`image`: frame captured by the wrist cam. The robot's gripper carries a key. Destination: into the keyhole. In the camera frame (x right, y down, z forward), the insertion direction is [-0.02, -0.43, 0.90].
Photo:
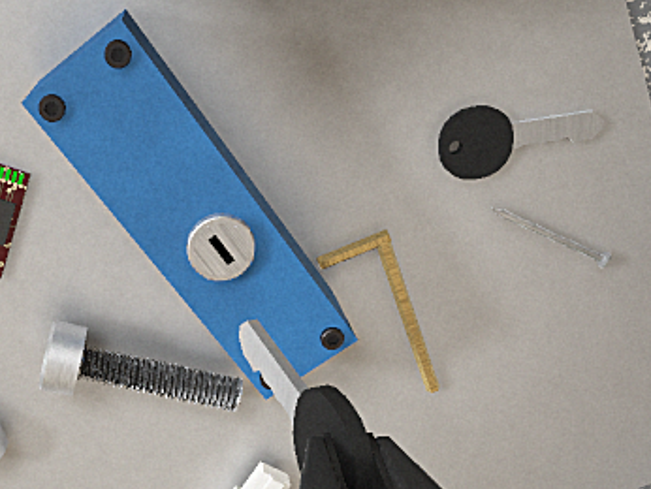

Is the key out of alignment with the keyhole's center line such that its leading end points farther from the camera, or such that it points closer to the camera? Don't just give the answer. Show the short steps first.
Leading end at x=244, y=330
30 mm back along its center line: x=310, y=424
If it were straight, that would be at x=262, y=406
The difference has a component of 33.2 px farther from the camera
At about 4.97 px/mm, that's 33.2 / 4.97 = 6.7 mm
Its tail end leans asin(6.7 / 30) = 13° that way, so its leading end points closer to the camera
Final answer: Closer
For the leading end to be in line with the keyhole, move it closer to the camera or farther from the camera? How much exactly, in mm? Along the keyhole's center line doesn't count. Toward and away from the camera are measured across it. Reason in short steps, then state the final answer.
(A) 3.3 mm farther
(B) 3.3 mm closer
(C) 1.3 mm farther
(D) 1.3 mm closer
Leading end at x=244, y=330, keyhole at x=221, y=250
Gap along the axis ≈ 57.1 mm
Pushed straight in, it lands at x=222, y=237
Its miss has a component of 11.6 px closer to the camera
Scale that way ≈ 3.55 px/mm
Offset = 11.6 / 3.55 = 3.3 mm
Final answer: A
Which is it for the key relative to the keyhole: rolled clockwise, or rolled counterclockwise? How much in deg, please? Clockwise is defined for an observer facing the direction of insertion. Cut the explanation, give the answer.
Clockwise, 37°
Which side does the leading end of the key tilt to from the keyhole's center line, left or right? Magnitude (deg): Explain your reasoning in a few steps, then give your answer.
Leading end at x=244, y=330
30 mm back along its center line: x=310, y=424
If it were straight, that would be at x=262, y=406
The difference has a component of 43.3 px right
At about 5.89 px/mm, that's 43.3 / 5.89 = 7.4 mm
Its tail end leans asin(7.4 / 30) = 14° that way, so its leading end points left
Final answer: Left, 14°
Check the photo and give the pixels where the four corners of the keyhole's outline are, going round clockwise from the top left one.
x=207, y=239, x=215, y=234, x=235, y=260, x=227, y=265
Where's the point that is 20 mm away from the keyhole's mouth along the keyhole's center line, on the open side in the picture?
x=228, y=277
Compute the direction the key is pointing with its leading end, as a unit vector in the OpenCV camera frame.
[-0.31, -0.54, 0.78]
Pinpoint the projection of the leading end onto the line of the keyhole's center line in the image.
x=243, y=345
